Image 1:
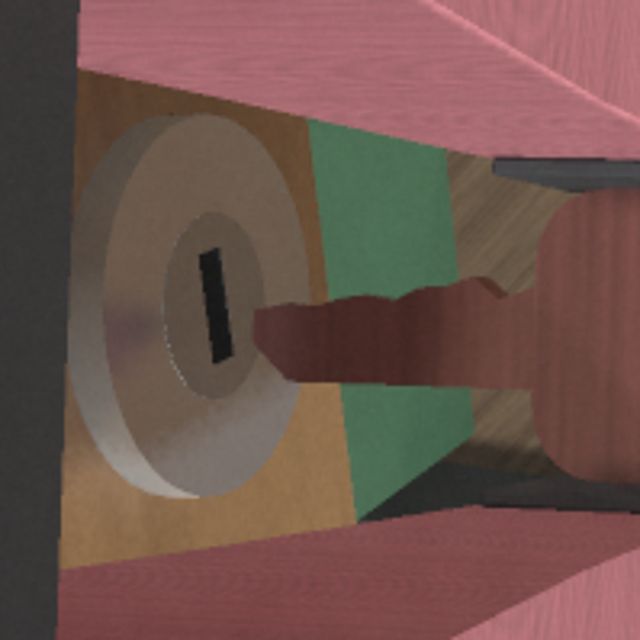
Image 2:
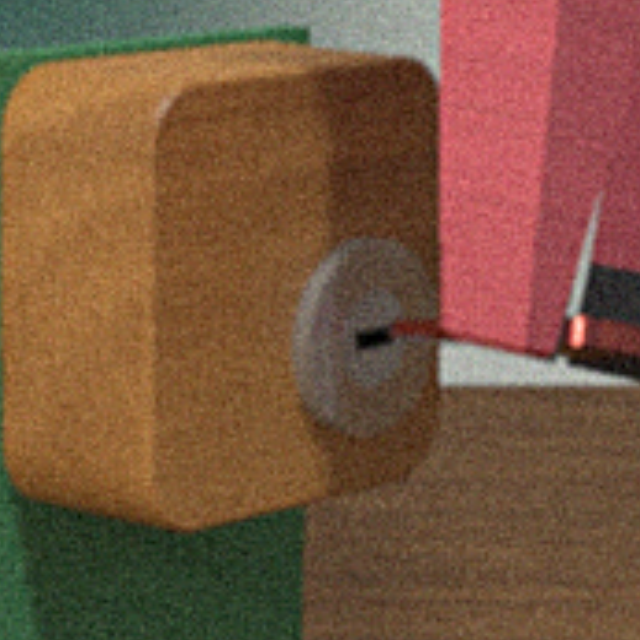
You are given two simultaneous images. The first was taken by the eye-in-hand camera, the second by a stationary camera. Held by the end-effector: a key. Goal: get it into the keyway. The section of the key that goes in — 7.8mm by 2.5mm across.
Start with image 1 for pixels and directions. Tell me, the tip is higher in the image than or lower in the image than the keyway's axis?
Lower
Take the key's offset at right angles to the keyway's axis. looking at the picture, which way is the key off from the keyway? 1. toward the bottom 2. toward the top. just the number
1
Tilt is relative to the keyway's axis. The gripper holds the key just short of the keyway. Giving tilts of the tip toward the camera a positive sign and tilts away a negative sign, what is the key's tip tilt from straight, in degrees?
-5°
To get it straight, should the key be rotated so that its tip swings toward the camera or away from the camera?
Toward the camera
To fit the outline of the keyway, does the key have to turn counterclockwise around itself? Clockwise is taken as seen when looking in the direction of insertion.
Yes
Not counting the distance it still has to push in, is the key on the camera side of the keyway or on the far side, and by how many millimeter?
On the camera side, 1.5 mm.
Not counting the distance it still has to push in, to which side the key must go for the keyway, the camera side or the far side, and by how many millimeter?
To the far side, 1.5 mm.
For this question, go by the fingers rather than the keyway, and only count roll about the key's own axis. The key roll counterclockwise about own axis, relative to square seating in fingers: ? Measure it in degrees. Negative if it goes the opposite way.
0
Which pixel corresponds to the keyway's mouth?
(216, 306)
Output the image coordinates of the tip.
(263, 326)
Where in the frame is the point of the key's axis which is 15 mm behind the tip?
(448, 331)
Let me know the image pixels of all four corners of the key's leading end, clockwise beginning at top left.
(253, 309), (273, 310), (272, 342), (252, 342)
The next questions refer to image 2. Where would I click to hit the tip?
(395, 330)
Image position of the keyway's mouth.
(374, 338)
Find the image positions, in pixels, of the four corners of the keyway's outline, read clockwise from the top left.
(355, 331), (393, 324), (393, 344), (354, 352)
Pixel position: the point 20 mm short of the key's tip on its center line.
(507, 335)
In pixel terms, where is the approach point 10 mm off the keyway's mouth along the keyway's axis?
(429, 347)
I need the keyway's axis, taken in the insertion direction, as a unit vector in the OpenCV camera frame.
[-0.75, -0.13, 0.65]
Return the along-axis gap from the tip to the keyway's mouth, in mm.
4.7
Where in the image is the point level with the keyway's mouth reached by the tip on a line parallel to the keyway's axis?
(369, 326)
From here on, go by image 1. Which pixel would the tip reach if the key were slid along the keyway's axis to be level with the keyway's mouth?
(204, 326)
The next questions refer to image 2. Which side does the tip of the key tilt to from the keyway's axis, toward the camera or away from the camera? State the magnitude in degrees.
1 degree away
